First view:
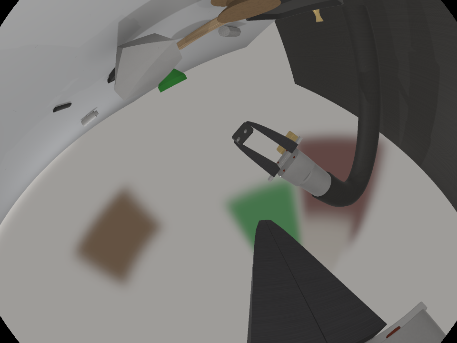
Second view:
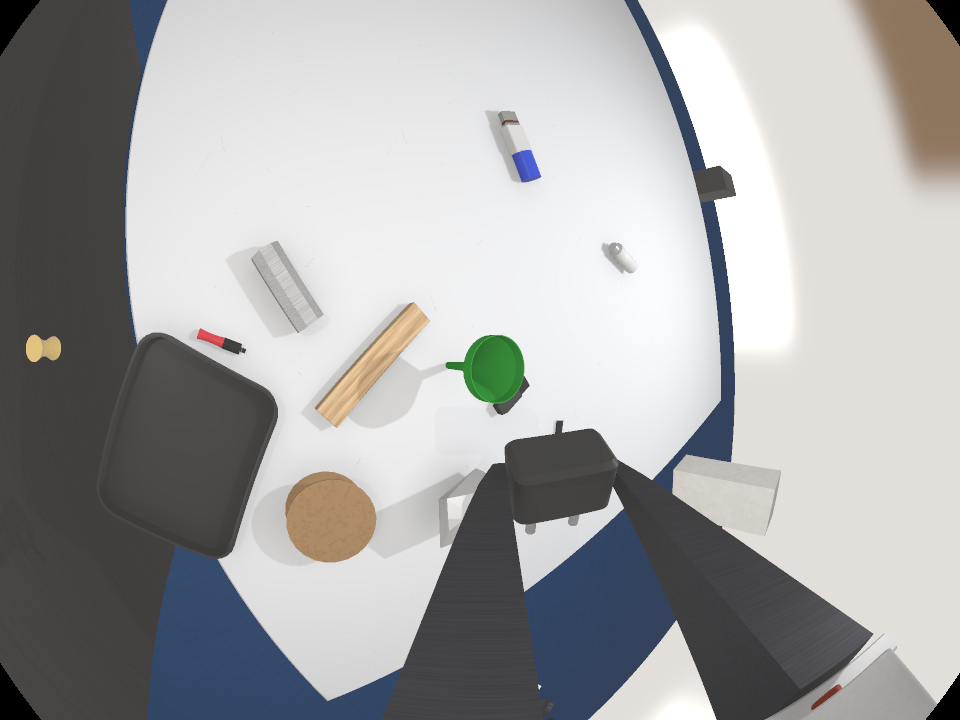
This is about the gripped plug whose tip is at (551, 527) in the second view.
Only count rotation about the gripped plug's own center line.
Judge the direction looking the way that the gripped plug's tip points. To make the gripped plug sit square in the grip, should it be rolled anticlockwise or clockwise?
Clockwise
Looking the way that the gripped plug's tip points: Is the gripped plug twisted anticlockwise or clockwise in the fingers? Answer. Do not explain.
Anticlockwise
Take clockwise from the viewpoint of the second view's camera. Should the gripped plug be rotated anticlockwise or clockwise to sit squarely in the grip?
Clockwise
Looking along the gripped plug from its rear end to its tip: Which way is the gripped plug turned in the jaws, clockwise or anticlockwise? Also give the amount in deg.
Anticlockwise, 8.0°
